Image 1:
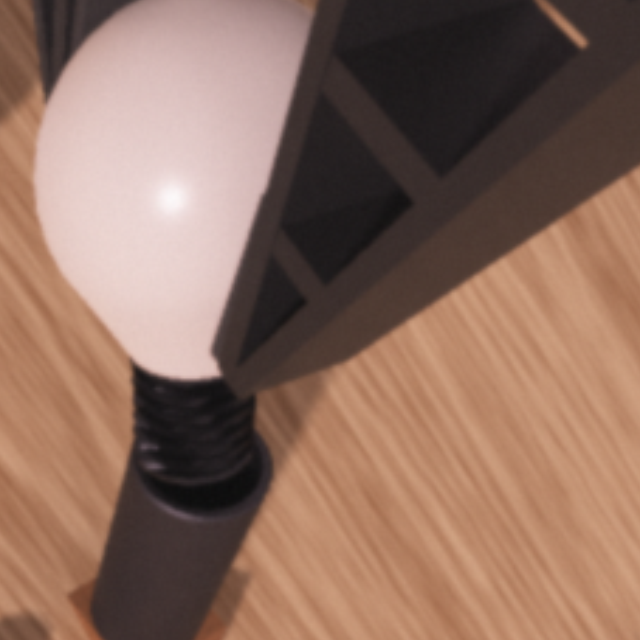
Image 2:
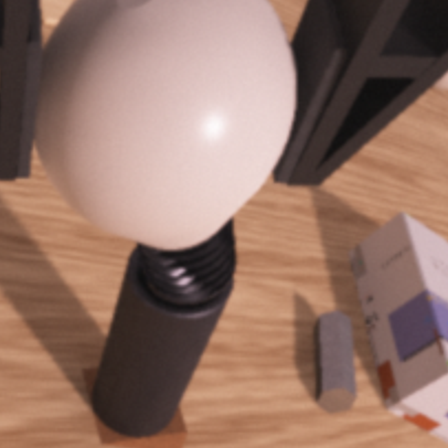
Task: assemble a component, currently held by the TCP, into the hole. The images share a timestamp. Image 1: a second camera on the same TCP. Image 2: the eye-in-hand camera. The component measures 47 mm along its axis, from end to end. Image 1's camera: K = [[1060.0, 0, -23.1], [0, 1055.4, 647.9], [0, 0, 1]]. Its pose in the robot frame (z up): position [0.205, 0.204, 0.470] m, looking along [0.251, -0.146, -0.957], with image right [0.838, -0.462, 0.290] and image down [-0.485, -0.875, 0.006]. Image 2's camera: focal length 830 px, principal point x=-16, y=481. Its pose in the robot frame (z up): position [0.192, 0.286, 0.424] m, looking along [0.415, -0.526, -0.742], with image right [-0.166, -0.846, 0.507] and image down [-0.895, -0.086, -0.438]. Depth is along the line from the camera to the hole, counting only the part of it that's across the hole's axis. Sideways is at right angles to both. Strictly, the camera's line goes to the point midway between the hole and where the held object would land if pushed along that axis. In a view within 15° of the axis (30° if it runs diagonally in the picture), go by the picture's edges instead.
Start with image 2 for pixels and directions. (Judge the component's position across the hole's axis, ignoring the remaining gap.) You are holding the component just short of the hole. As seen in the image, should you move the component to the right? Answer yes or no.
No
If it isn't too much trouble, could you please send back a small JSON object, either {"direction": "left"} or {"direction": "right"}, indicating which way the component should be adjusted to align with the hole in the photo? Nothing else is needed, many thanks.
{"direction": "left"}
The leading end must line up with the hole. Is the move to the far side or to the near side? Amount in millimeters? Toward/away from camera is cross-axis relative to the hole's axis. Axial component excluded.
Far side, 2.1 mm
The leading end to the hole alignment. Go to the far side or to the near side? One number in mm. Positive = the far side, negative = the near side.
2.1
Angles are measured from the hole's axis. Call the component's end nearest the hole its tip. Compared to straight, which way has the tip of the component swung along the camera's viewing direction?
Away from the camera
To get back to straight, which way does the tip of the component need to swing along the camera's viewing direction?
Toward the camera
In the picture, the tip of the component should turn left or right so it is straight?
left
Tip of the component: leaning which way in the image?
Right
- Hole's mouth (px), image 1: x=202, y=459
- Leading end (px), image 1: x=193, y=450
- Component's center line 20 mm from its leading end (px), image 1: x=196, y=290
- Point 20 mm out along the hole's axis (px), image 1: x=245, y=345
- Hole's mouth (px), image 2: x=181, y=271
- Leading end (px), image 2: x=191, y=269
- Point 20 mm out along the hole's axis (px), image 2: x=216, y=176
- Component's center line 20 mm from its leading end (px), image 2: x=173, y=177
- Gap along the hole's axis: 3.6 mm
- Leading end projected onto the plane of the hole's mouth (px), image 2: x=185, y=284
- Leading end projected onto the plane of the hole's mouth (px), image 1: x=186, y=468
